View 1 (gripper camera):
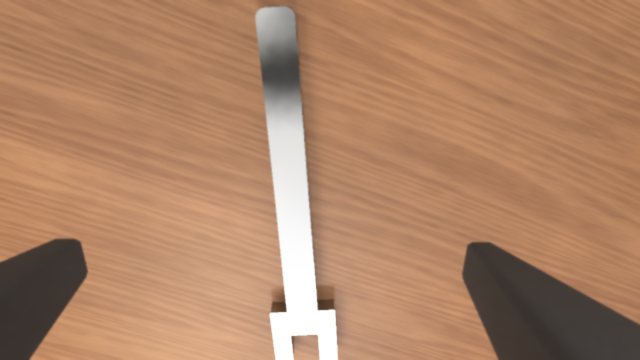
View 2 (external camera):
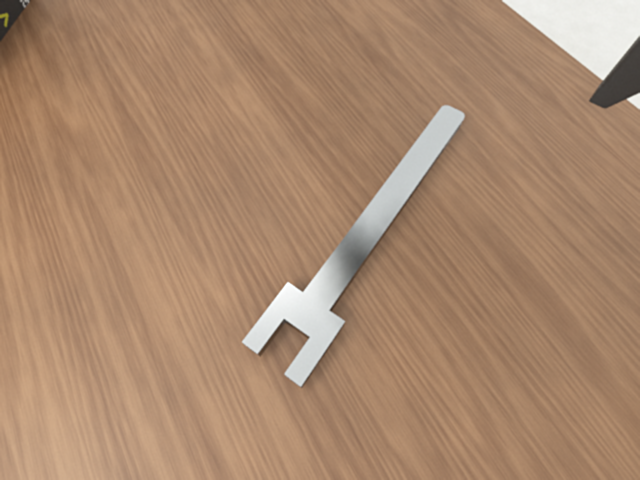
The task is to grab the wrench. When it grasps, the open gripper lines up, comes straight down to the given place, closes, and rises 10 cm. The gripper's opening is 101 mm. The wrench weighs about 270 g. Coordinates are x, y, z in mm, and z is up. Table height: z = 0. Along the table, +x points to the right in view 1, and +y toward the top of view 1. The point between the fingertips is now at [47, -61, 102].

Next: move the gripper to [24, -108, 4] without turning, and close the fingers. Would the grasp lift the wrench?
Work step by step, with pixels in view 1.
Open fingertips: [152, 225] and [347, 227]
Their height above the table: 4 mm
Way in: clear.
The fingers overlap it by 5 mm from their tips.
Width at the pads: 16 mm
Once gripped, the pads press on it head-on.
Weight: about 270 g
Center of mass: [295, 228], 1 mm horizontally from the middle of where it's gripped
The pads can hold that.
Answer: Yes.

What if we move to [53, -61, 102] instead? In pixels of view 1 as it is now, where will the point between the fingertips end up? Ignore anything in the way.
[296, 258]

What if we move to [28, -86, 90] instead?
[219, 303]
